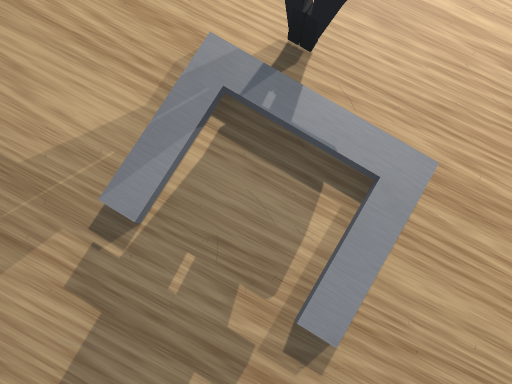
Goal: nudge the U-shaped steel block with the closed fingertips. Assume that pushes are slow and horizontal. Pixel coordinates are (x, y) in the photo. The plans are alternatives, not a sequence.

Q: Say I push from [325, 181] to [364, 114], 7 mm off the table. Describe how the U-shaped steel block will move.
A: It slides, and turns counterclockwise by about 15° (seen from above).

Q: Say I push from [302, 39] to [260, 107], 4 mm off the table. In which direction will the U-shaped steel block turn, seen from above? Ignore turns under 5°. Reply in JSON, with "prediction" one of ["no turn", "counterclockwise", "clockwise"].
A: {"prediction": "counterclockwise"}

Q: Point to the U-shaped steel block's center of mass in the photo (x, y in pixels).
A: [282, 161]

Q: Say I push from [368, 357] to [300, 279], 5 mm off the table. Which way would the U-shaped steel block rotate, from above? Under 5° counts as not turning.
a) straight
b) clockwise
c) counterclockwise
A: b

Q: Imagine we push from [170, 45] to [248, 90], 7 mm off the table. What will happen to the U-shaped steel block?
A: It slides, and turns clockwise by about 10° (seen from above).

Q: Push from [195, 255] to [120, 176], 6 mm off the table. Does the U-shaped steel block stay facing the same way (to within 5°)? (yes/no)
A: no
